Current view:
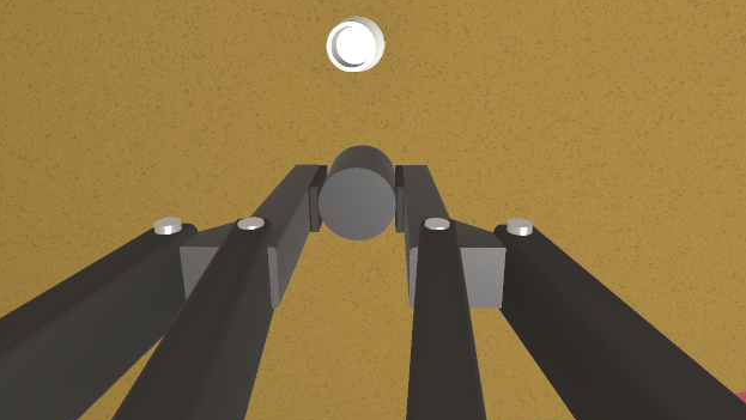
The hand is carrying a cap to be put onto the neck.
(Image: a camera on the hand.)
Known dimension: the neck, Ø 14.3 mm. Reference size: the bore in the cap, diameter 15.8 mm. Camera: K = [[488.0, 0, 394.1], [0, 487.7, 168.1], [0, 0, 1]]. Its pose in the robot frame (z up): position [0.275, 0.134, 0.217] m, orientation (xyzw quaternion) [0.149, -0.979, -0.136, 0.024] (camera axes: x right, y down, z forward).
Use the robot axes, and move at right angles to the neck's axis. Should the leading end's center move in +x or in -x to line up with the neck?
+x
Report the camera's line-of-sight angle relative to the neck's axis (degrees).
5
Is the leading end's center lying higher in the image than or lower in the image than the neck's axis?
Lower
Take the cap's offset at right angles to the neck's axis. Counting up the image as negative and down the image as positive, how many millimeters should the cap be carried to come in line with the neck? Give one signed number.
-37 mm
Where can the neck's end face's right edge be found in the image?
(375, 47)
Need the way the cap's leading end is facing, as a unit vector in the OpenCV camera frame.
[-0.01, -0.27, 0.96]
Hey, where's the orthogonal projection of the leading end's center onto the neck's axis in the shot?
(349, 47)
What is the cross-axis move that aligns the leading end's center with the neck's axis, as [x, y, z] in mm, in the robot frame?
[14.1, -34.7, 0.0]
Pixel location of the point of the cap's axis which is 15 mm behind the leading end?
(359, 192)
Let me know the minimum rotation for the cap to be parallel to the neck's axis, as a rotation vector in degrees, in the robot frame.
[0, 0, 0]
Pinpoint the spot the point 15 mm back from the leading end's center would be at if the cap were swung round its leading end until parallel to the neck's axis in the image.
(359, 192)
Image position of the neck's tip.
(351, 47)
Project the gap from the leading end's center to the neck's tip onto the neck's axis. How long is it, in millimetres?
Hard to tell from nearly end-on: roughly 2 to 18 mm. A side view would help.
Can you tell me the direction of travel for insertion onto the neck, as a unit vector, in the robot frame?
[0.00, 0.00, -1.00]
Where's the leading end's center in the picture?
(362, 176)
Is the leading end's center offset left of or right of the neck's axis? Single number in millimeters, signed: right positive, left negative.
+3
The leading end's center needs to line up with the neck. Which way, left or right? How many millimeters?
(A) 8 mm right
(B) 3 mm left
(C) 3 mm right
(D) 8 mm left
B
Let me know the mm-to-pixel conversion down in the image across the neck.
3.5
